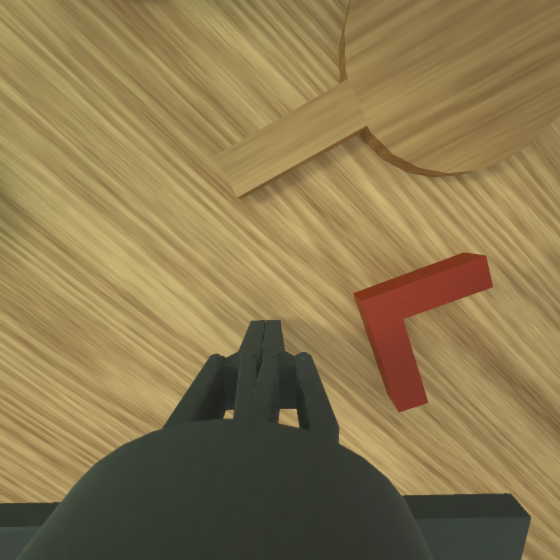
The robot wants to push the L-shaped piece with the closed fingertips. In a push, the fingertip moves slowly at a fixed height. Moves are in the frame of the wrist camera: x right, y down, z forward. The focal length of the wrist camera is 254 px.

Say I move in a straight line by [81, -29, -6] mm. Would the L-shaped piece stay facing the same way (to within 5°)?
No
